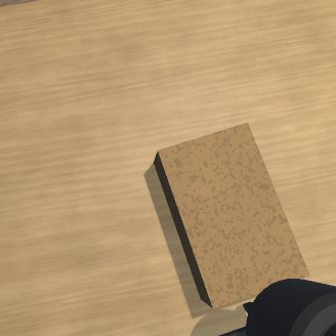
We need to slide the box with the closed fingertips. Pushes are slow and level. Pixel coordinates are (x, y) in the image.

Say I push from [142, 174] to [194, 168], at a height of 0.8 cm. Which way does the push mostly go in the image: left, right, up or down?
right

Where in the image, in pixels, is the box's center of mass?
[223, 213]

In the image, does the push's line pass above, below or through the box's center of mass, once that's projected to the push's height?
Above it

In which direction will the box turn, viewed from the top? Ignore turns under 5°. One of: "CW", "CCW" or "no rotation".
CW
